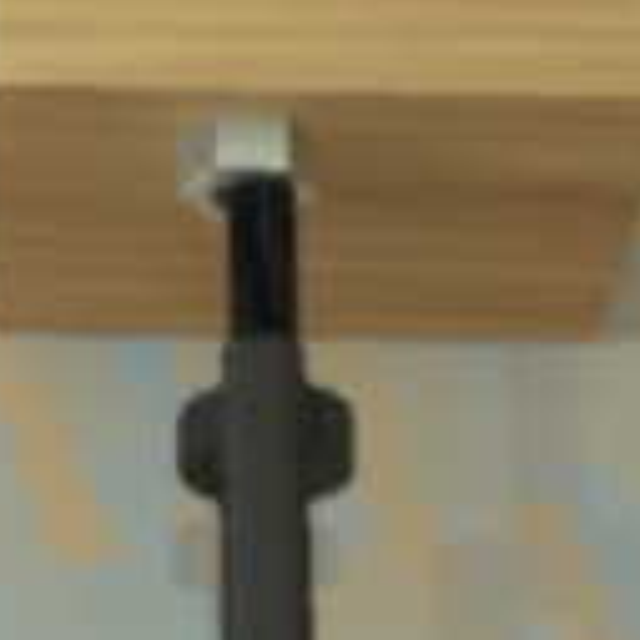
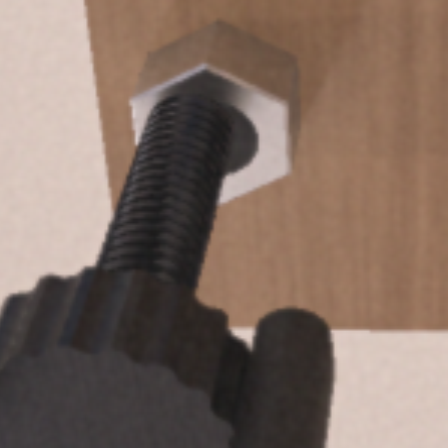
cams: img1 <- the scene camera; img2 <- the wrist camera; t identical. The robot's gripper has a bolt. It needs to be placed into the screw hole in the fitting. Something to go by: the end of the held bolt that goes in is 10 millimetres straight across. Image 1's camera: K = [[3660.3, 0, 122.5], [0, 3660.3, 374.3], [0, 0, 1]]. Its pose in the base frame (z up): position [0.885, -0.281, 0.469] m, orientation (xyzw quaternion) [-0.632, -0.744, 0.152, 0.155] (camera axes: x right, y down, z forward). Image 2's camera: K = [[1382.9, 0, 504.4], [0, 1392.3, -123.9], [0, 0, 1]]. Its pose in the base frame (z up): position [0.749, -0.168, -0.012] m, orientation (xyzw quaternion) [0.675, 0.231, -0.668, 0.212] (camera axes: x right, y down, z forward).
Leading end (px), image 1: [261, 191]
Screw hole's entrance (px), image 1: [248, 197]
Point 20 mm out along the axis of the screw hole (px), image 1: [250, 326]
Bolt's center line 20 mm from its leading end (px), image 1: [263, 321]
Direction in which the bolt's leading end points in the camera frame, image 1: [0.00, -0.91, 0.42]
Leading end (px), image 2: [191, 127]
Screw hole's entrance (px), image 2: [211, 138]
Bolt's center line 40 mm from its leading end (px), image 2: [101, 425]
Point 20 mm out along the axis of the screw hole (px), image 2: [174, 268]
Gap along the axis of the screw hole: 0.2 mm
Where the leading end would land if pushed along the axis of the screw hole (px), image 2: [191, 126]
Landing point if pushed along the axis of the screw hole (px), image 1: [261, 190]
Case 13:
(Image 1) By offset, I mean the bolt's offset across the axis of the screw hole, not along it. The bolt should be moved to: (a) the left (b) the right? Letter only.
a
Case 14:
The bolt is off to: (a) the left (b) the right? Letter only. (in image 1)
b
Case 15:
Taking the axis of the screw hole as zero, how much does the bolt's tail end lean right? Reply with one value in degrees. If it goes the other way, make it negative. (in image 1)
0
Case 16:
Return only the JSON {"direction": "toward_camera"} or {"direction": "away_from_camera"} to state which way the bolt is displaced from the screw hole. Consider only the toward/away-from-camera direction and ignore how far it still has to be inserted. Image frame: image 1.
{"direction": "toward_camera"}
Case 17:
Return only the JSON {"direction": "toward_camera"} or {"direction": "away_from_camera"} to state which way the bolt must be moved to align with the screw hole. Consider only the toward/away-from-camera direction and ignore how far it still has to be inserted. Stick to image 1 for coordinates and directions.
{"direction": "away_from_camera"}
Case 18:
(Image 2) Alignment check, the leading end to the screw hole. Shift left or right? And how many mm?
Right, 2.5 mm
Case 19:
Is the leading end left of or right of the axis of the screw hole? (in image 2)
Left
